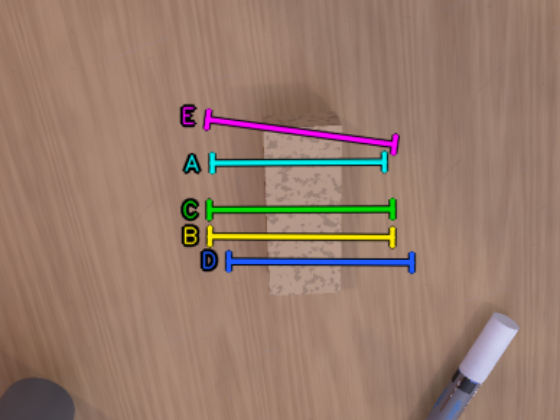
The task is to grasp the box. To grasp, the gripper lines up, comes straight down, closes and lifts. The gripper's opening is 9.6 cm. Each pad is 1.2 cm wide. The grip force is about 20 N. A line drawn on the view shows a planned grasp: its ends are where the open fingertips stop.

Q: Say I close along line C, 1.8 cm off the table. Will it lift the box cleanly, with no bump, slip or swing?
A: Yes.
